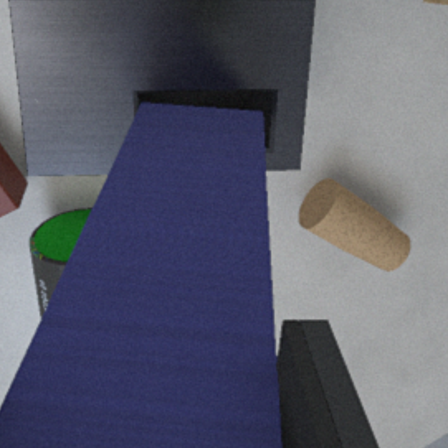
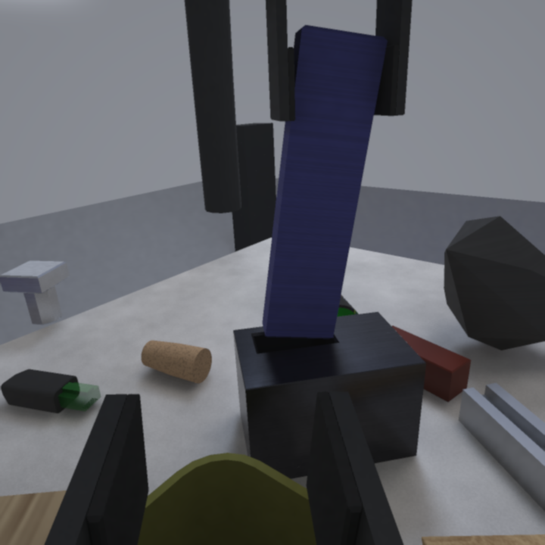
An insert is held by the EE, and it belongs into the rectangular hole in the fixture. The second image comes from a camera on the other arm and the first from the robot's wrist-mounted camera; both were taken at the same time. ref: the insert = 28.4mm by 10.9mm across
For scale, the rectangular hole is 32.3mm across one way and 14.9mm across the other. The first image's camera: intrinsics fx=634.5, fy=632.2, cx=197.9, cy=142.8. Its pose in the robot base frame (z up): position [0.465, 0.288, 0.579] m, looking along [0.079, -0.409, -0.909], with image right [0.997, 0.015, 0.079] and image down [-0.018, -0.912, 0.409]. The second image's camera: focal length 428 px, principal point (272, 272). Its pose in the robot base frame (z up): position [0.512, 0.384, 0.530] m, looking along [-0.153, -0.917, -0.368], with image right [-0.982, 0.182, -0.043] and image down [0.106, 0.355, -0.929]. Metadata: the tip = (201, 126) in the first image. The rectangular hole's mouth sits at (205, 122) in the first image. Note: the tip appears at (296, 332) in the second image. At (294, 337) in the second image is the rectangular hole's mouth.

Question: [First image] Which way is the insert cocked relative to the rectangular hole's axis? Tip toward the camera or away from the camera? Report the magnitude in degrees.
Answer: Away, 3 degrees
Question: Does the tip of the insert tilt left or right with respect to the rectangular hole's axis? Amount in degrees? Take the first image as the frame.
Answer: Right, 8 degrees
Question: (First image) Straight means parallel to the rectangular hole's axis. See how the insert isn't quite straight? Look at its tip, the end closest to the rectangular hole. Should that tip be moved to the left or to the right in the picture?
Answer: Left
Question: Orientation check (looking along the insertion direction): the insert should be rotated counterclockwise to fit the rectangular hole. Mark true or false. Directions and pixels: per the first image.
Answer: True
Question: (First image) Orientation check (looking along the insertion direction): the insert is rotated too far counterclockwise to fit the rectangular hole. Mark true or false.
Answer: False
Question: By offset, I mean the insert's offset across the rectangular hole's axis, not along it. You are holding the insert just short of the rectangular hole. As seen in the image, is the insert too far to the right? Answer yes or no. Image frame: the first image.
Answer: No
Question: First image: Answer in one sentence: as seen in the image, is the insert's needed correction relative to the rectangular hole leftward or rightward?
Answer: Its needed correction is rightward.
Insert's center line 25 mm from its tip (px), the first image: (192, 172)
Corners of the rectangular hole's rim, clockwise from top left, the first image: (137, 94), (273, 92), (270, 149), (138, 152)
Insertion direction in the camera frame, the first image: [-0.08, -0.41, 0.91]
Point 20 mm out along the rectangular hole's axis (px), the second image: (292, 294)
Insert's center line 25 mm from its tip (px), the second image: (304, 277)
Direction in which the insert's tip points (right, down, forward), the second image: [-0.11, 0.93, 0.35]
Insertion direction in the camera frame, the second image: [0.04, 0.93, 0.37]
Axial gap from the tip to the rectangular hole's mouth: 2.2 mm
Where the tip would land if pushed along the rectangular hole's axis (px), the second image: (296, 337)
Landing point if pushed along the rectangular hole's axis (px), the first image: (200, 123)
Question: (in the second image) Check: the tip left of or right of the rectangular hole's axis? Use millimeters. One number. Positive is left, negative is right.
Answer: -1.2
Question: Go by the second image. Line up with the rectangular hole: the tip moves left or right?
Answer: Left
